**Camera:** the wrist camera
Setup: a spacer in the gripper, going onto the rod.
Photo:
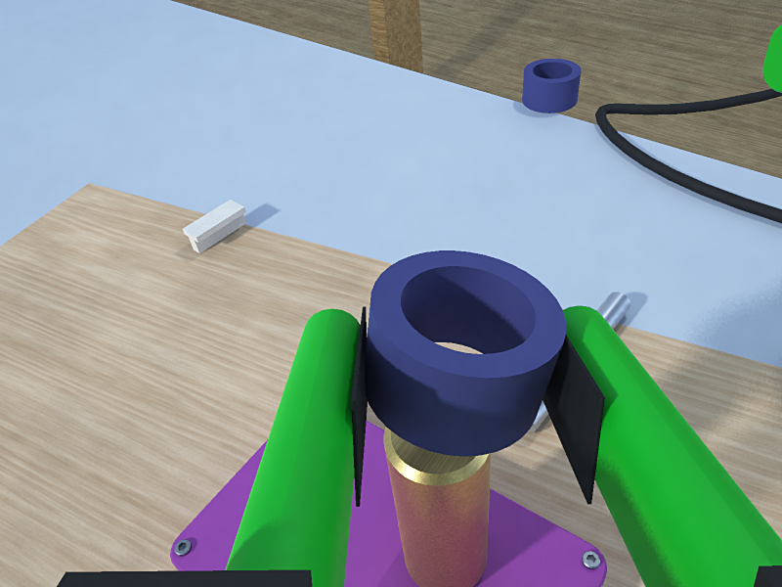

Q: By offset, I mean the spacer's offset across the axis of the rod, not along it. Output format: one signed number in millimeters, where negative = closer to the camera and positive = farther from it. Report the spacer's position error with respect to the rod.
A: -0.8

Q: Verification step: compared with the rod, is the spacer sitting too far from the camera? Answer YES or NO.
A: NO

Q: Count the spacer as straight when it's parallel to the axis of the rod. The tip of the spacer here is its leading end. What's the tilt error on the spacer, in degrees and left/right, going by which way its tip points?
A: 11° left

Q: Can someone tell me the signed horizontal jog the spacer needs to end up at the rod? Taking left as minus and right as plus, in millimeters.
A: -3.7 mm

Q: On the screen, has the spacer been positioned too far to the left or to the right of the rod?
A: It has been positioned too far to the right.

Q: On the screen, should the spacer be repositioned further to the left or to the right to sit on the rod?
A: It should be repositioned further to the left.

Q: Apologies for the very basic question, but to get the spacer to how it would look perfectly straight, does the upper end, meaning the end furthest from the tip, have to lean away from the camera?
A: No

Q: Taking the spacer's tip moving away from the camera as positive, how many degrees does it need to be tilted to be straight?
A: 6°
